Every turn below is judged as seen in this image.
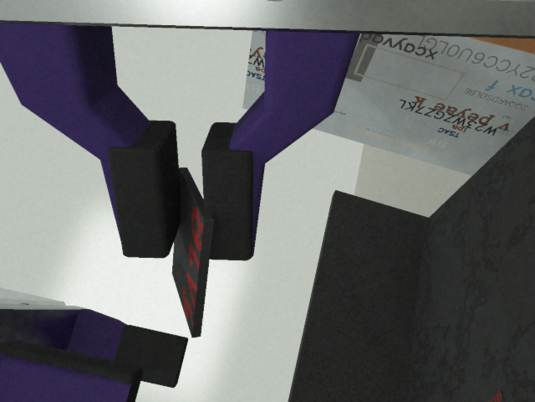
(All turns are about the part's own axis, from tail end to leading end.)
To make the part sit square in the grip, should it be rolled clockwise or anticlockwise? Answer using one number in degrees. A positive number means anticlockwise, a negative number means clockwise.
-22
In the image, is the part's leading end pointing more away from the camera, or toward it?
away
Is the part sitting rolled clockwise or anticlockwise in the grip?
anticlockwise
